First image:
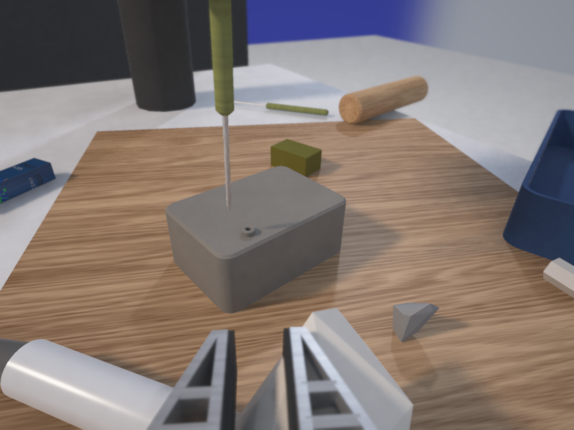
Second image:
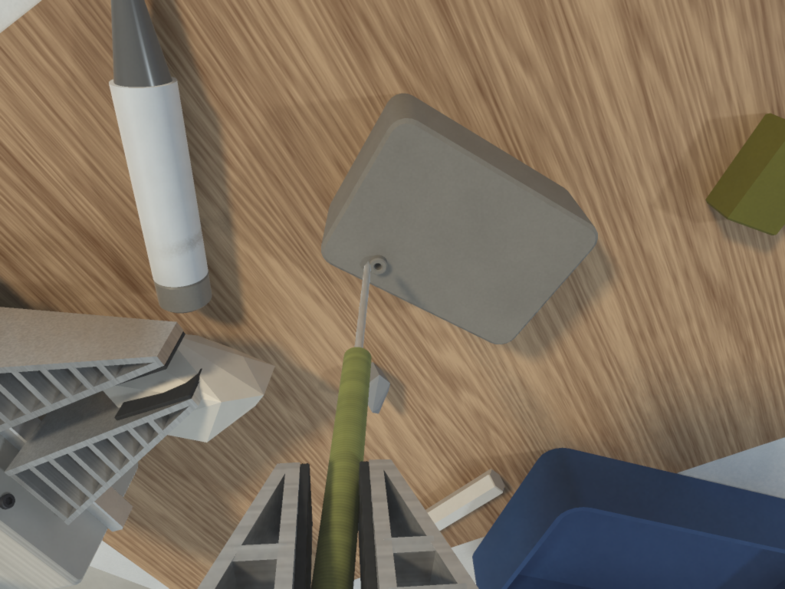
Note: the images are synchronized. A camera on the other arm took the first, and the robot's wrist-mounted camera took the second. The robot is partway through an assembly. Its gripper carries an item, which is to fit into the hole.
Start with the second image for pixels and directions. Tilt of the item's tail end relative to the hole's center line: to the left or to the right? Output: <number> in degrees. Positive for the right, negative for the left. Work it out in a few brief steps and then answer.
Leading end at x=368, y=261
50 mm back along its center line: x=354, y=385
If it were straight, that would be at x=362, y=377
The difference has a component of 8.2 px to the left
At about 4.75 px/mm, that's 8.2 / 4.75 = 1.7 mm
Its tail end leans asin(1.7 / 50) = 2° that way, so its leading end points to the right
So: -2
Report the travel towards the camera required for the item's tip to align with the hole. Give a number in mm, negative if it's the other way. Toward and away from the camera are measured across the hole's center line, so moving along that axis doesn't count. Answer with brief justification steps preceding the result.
The second image: leading end at x=368, y=261, hole at x=378, y=267
The first image: leading end at x=229, y=210, hole at x=248, y=228
Let g be the gap along the axis, d the offset away from the second image's camera, and s the offset to the right in the second image
s ≈ -2.9 mm
In the second image it looks -1.5 mm out along the axis: 0.49 g + 0.87 d + 0.02 s = -1.5
In the first image it looks 7.4 mm out along the axis: 0.82 g - 0.26 d + 0.5 s = 7.4
Solving: g = 8.7 mm, d = -6.6 mm
So: -6.6
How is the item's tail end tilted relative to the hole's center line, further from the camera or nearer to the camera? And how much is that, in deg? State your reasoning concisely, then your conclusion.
Leading end at x=368, y=261
50 mm back along its center line: x=354, y=385
If it were straight, that would be at x=362, y=377
The difference has a component of 8.0 px further from the camera
At about 3.61 px/mm, that's 8.0 / 3.61 = 2.2 mm
Its tail end leans asin(2.2 / 50) = 3° that way, so its leading end points nearer to the camera
So: further, 3°
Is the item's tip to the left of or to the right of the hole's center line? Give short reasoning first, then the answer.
Leading end at x=368, y=261, hole at x=378, y=267
Gap along the axis ≈ 8.7 mm
Pushed straight in, it lands at x=368, y=247
Its miss has a component of 9.7 px to the left
Scale that way ≈ 3.31 px/mm
Offset = 9.7 / 3.31 = 2.9 mm
So: left
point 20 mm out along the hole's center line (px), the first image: x=246, y=185
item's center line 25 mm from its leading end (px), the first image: x=226, y=153
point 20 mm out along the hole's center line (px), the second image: x=377, y=303
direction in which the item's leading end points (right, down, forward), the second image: [0.03, -0.58, 0.82]
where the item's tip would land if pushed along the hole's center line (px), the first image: x=230, y=228
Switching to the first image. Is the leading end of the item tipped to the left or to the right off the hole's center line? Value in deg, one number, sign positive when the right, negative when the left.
-1
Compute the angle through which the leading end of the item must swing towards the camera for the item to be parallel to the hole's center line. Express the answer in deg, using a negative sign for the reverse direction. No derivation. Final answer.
3
